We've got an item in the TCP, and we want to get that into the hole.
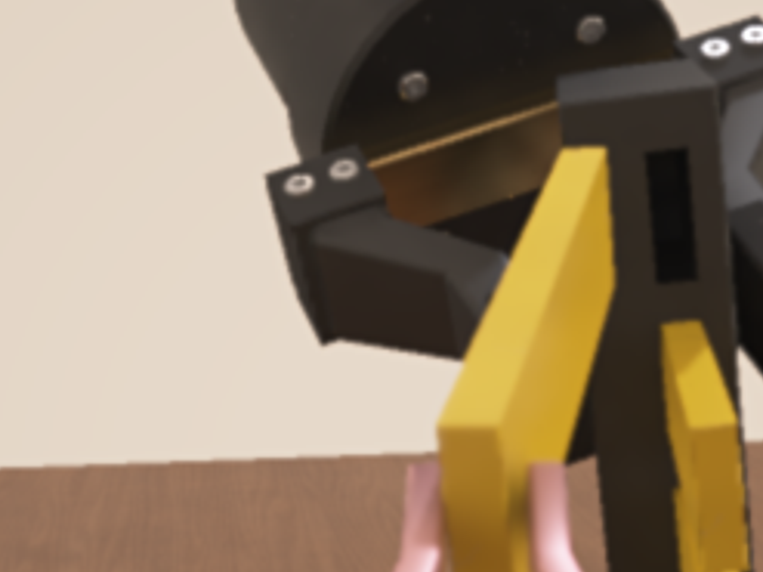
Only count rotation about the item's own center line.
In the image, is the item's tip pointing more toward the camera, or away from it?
Away

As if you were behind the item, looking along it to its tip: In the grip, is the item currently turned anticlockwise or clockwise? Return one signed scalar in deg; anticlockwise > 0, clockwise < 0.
+5

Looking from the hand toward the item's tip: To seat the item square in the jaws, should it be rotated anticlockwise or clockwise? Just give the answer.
Clockwise

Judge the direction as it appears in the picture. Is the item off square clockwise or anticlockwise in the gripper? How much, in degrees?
5° anticlockwise

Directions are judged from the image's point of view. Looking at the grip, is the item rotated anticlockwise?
Yes
